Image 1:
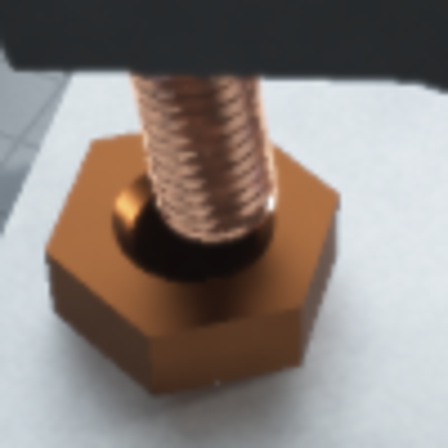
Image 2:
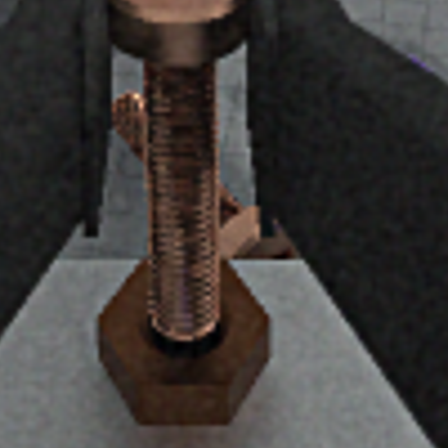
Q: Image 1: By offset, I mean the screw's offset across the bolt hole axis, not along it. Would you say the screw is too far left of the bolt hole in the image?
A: No
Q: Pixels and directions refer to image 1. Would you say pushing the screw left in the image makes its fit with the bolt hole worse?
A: No
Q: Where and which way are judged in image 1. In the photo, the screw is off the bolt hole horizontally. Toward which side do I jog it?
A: The left side
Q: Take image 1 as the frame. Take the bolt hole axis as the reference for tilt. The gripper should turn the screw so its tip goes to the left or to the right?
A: So the tip goes to the left.
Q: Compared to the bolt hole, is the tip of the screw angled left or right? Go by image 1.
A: Right.
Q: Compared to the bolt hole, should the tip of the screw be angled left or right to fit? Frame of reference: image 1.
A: Left.
